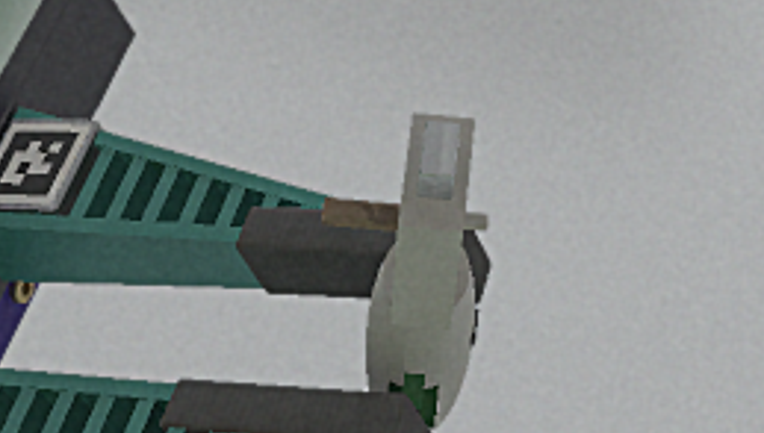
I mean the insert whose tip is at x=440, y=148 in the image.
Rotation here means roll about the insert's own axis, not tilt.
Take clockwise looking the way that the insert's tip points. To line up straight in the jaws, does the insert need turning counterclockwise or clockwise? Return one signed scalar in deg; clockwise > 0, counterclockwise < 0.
-11
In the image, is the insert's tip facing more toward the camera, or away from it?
toward
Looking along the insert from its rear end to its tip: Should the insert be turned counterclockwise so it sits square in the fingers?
yes
